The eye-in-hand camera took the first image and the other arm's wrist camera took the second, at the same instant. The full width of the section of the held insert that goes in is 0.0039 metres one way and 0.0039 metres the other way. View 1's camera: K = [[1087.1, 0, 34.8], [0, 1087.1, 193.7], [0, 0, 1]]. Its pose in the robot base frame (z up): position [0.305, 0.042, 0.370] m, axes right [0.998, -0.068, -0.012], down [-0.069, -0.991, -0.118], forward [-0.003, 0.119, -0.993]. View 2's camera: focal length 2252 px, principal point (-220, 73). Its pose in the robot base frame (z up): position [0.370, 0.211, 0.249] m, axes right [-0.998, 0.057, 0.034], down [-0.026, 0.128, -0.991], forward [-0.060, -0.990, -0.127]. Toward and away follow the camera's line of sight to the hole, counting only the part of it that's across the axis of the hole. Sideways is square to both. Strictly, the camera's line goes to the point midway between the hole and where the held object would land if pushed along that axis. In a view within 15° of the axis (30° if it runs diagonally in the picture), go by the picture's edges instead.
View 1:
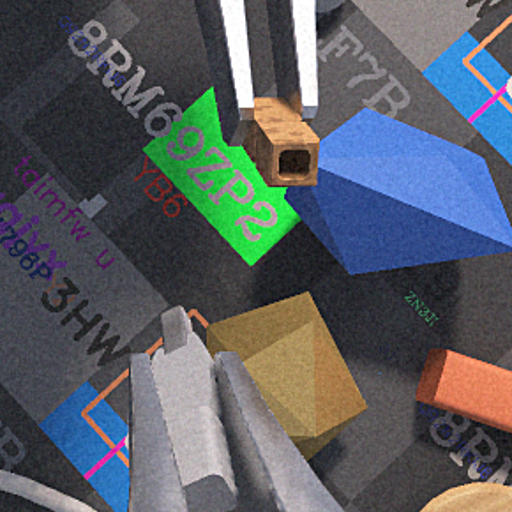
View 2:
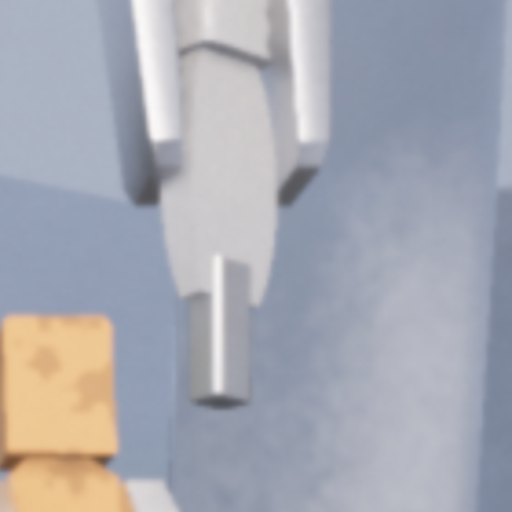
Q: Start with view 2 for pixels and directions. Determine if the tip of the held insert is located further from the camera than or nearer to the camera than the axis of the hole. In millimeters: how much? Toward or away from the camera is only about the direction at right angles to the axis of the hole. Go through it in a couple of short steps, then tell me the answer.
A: View 2: tip at (220, 402), hole at (49, 328)
View 1: tip at (175, 318), hole at (294, 164)
Let g be the gap along the axis, d the offset away from view 2's camera, and s the offset to the right in view 2
s ≈ 12.0 mm
In view 2 it looks -6.1 mm out along the axis: 0.97 g - 0.24 d + 0.01 s = -6.1
In view 1 it looks -27.9 mm across the axis (right is positive): -0.73 d - 0.68 s = -27.9
Solving: g = 0.3 mm, d = 27.0 mm
So: Further, 27.0 mm
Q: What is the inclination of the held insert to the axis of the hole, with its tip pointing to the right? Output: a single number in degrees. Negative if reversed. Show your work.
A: Tip at (220, 402)
30 mm back along its center line: (218, 52)
If it were straight, that would be at (196, 46)
The difference has a component of 21.5 px to the right
At about 12.19 px/mm, that's 21.5 / 12.19 = 1.8 mm
Its tail end leans asin(1.8 / 30) = 3° that way, so its tip points to the left
So: -3
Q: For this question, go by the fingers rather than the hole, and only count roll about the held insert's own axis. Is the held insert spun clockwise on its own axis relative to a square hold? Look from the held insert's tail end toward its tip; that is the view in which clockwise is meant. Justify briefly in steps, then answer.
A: Across its tip, its midline runs from (201, 397) to (239, 407)
Square in the fingers, that would run from (195, 400) to (244, 404)
So it's rolled about 30° anticlockwise
So: No
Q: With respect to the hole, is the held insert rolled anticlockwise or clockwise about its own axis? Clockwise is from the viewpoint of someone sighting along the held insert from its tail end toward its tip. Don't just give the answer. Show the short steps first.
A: Across its tip, its midline runs from (201, 397) to (239, 407)
Matched to the hole, that would run from (195, 400) to (244, 404)
So it's rolled about 30° anticlockwise
So: Anticlockwise
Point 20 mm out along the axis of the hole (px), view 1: (332, 216)
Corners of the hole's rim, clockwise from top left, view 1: (280, 150), (310, 149), (308, 178), (278, 179)
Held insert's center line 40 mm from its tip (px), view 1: (200, 487)
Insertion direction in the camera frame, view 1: [-0.02, -0.36, 0.93]
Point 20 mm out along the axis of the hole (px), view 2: (38, 54)
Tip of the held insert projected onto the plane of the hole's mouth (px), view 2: (220, 406)
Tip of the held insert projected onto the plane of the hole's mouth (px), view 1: (175, 317)
